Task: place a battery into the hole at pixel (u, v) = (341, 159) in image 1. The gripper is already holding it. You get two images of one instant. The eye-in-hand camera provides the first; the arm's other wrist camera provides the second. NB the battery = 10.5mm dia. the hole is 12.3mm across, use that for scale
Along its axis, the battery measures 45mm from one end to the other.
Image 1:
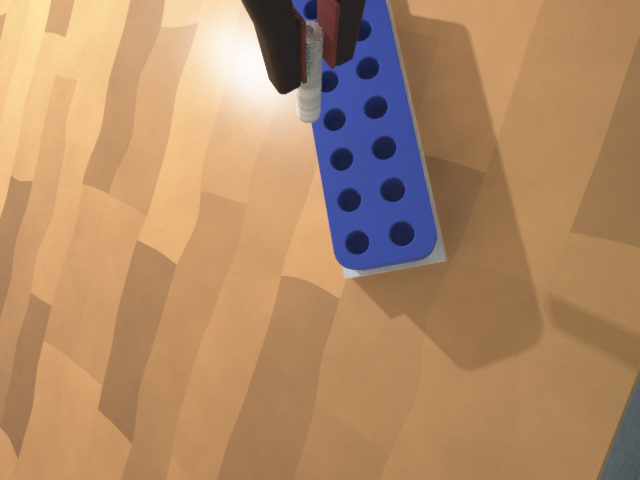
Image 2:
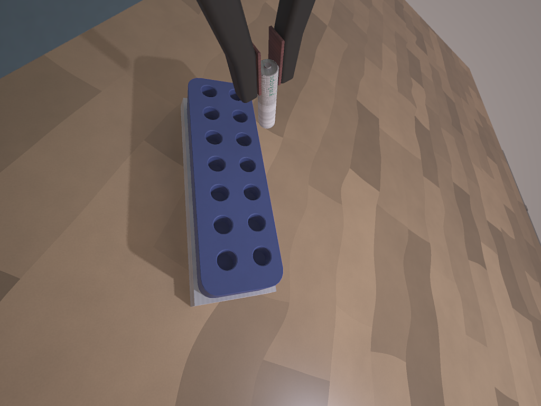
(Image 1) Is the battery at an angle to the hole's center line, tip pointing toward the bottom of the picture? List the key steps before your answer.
Tip at (308, 113)
30 mm back along its center line: (307, 63)
If it were straight, that would be at (283, 77)
The difference has a component of 12.5 px toward the top of the picture
At about 2.59 px/mm, that's 12.5 / 2.59 = 4.8 mm
Its back end leans asin(4.8 / 30) = 9° that way, so its tip points toward the bottom of the picture
Answer: Yes

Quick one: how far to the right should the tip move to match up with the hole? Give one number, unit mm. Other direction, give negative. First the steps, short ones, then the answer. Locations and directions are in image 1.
Tip at (308, 113), hole at (341, 159)
Gap along the axis ≈ 34.7 mm
Pushed straight in, it lands at (328, 141)
Its miss has a component of 13.5 px to the left
Scale that way ≈ 1.82 px/mm
Offset = 13.5 / 1.82 = 7.4 mm
Answer: 7.4

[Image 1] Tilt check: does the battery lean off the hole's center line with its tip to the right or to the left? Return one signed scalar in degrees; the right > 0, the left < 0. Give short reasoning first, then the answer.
Tip at (308, 113)
30 mm back along its center line: (307, 63)
If it were straight, that would be at (283, 77)
The difference has a component of 23.5 px to the right
At about 2.61 px/mm, that's 23.5 / 2.61 = 9.0 mm
Its back end leans asin(9.0 / 30) = 17° that way, so its tip points to the left
Answer: -17

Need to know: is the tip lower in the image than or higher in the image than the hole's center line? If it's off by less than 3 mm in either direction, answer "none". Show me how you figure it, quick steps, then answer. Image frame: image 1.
Tip at (308, 113), hole at (341, 159)
Gap along the axis ≈ 34.7 mm
Pushed straight in, it lands at (328, 141)
Its miss has a component of 19.0 px toward the top of the picture
Scale that way ≈ 1.81 px/mm
Offset = 19.0 / 1.81 = 10.5 mm
Answer: Higher

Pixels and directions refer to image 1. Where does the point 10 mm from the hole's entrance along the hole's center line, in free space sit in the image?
(337, 152)

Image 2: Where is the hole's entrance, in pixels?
(243, 139)

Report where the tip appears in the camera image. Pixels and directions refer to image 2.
(266, 121)

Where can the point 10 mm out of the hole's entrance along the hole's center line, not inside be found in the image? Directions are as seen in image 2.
(246, 130)

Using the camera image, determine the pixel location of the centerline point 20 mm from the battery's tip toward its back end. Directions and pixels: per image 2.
(267, 101)

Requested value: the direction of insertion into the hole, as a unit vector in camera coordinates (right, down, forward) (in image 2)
[-0.33, 0.39, 0.86]

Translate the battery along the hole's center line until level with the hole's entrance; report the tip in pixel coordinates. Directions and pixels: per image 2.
(252, 152)

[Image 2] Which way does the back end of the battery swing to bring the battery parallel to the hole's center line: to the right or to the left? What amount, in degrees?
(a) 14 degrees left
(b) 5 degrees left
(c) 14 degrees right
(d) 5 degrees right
c

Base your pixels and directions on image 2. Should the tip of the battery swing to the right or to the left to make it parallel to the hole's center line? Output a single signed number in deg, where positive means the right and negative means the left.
-14
